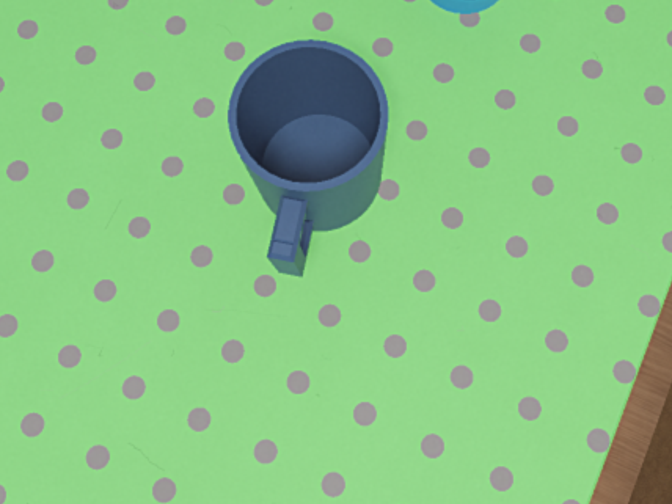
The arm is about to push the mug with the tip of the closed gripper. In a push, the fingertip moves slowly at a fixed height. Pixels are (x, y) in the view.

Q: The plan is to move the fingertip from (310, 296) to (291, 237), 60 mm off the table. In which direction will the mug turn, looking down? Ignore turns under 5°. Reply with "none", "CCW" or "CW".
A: CW
